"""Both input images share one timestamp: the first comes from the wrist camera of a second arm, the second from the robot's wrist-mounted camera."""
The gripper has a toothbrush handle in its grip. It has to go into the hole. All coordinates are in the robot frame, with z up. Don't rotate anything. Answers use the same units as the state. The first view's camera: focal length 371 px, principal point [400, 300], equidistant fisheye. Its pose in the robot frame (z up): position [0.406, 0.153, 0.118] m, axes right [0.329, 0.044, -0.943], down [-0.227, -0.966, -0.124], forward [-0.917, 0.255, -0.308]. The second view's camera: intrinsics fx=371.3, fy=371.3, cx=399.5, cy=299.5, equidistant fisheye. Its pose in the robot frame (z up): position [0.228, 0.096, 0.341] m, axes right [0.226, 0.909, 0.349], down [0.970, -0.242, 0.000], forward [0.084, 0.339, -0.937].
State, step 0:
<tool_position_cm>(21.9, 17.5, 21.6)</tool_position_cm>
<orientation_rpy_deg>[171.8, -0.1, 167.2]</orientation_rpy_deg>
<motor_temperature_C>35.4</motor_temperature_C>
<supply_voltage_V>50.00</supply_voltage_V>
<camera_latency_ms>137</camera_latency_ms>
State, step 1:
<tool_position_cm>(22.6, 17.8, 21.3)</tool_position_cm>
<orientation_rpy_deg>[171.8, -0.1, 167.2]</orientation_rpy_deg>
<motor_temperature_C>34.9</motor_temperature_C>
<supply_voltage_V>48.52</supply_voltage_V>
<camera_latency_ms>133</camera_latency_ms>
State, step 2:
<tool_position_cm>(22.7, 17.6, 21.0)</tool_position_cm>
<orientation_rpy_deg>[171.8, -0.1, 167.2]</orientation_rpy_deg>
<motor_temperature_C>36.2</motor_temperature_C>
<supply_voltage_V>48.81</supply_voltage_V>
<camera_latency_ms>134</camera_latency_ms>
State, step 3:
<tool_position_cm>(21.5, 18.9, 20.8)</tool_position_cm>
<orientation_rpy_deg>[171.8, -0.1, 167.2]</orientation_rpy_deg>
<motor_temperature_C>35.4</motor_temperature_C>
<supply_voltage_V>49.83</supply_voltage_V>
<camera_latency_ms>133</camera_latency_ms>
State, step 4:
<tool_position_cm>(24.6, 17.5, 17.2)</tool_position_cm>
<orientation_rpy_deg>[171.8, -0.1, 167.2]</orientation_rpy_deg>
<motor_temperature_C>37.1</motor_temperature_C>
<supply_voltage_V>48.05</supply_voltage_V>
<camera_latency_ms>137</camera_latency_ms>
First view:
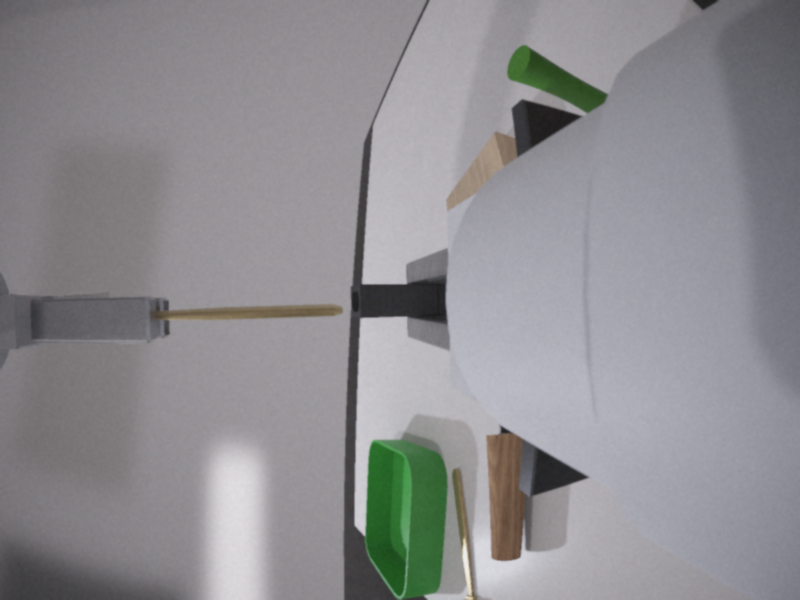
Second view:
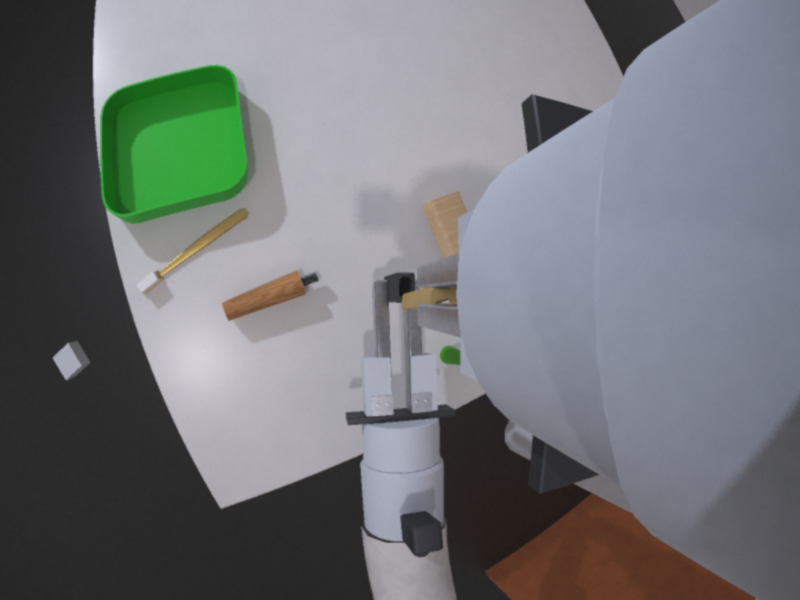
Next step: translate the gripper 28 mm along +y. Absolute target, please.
(24.6, 20.3, 17.2)
